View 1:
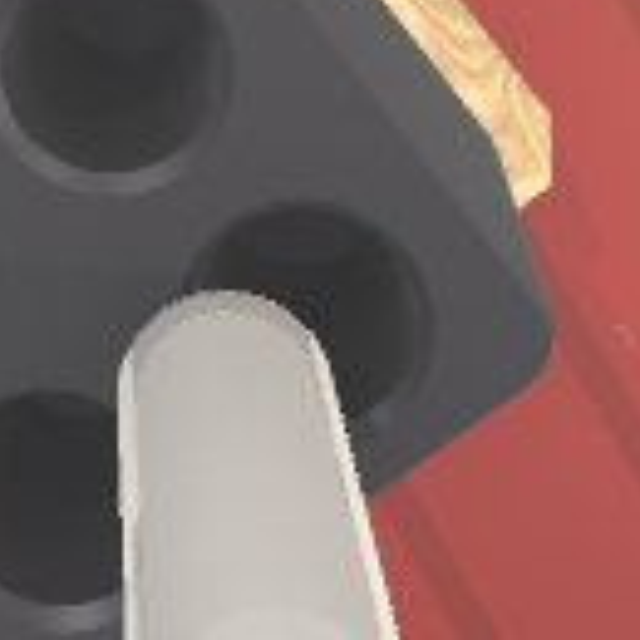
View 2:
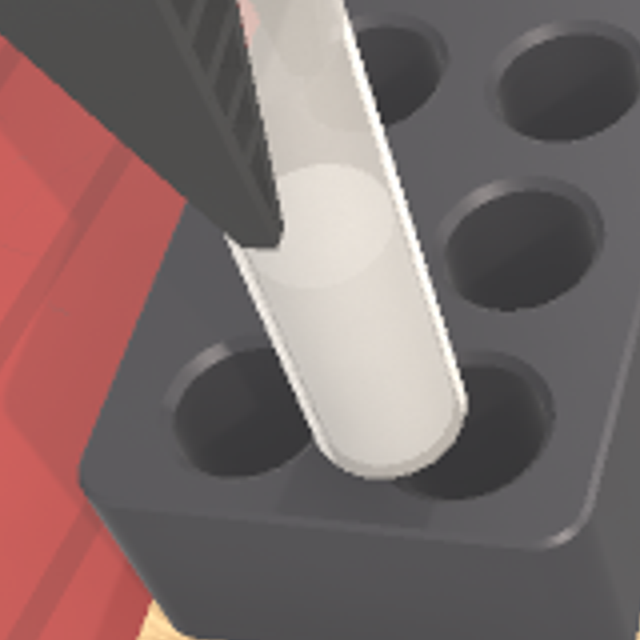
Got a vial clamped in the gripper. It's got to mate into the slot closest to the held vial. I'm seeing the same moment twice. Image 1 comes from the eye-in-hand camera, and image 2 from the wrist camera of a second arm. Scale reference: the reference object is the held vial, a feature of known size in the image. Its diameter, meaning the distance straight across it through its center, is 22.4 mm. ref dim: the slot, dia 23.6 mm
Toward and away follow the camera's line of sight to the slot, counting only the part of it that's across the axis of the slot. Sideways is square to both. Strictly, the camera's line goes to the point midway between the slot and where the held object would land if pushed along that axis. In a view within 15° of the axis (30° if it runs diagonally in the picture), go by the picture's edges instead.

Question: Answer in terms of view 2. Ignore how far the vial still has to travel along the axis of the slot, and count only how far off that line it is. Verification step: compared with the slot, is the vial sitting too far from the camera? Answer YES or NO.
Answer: YES
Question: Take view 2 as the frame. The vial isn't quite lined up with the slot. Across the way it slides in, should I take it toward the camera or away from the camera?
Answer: toward
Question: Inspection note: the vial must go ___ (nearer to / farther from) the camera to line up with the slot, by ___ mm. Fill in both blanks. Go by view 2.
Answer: Nearer to, 5.8 mm
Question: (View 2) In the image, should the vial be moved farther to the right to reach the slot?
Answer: Yes
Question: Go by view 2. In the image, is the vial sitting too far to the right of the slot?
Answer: No
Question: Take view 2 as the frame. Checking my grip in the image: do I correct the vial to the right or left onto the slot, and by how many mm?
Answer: Right, 9.1 mm
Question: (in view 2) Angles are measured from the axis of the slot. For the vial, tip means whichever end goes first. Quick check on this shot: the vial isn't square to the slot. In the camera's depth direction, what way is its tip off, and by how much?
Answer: Away from the camera, 6°
